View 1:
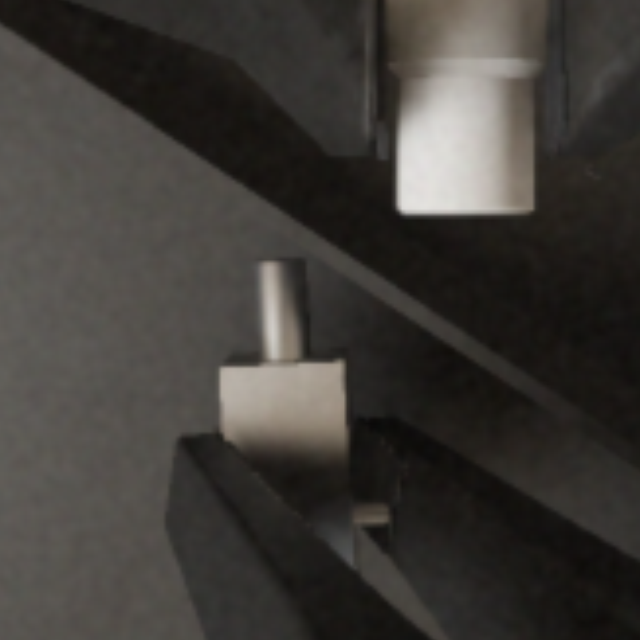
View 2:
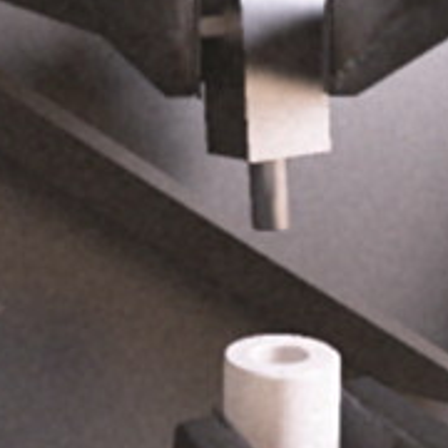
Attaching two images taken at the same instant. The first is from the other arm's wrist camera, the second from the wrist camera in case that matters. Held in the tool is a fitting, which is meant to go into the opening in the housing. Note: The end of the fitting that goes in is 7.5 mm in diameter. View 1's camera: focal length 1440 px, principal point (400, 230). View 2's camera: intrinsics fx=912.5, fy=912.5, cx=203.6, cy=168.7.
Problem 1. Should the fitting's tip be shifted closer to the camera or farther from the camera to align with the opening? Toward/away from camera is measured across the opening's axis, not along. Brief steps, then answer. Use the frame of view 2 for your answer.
View 2: tip at (271, 227), opening at (281, 354)
View 1: tip at (279, 259), opening at (466, 211)
Let g be the gap along the axis, d the offset away from view 2's camera, and s the offset to the right in view 2
s ≈ -1.8 mm
In view 2 it looks 23.1 mm out along the axis: 0.94 g + 0.34 d = 23.1
In view 1 it looks -26.6 mm across the axis (right is positive): -0.6 d - 0.8 s = -26.6
Solving: g = 7.7 mm, d = 46.7 mm
Answer: closer
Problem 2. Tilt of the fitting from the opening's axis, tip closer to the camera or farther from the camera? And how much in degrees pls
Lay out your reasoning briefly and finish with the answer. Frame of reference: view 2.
If it were straight, the fitting would be seen about 78° from end-on
It's seen about 77° from end-on
Its back end leans 78 - 77 = 1° closer to the camera, so its tip points farther from the camera
Answer: 1° farther
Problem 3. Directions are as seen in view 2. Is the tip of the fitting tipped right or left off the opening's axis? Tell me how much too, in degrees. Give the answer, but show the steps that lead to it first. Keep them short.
Tip at (271, 227)
30 mm back along its center line: (262, 65)
If it were straight, that would be at (272, 65)
The difference has a component of 10.0 px left
At about 5.54 px/mm, that's 10.0 / 5.54 = 1.8 mm
Its back end leans asin(1.8 / 30) = 3° that way, so its tip points right
Answer: 3° right
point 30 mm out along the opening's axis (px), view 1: (465, 468)
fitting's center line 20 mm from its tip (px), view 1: (287, 397)
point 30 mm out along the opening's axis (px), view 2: (283, 136)
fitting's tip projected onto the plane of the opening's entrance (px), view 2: (270, 266)
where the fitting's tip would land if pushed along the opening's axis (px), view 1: (279, 207)
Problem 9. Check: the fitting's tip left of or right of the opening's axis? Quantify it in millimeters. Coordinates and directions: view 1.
23.8 mm left
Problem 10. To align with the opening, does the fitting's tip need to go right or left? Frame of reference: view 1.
right
